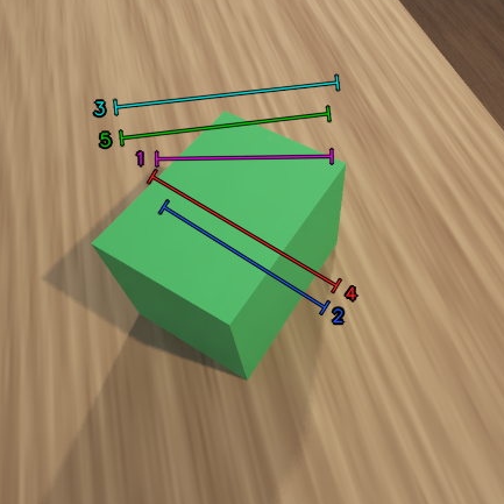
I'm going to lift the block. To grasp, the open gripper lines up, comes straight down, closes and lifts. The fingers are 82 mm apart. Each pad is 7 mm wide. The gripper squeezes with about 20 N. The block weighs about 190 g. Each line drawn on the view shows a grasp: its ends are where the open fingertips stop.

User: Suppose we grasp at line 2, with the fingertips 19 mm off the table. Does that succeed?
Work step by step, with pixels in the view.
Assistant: Open fingertips: (163, 207) and (324, 307)
Way in: clear.
The fingers overlap it by 35 mm from their tips.
Width at the pads: 54 mm
Once gripped, the pads press on it head-on.
Weight: about 190 g
Center of mass: (235, 243), 1 mm horizontally from the middle of where it's gripped
The pads can hold that.
Answer: Yes
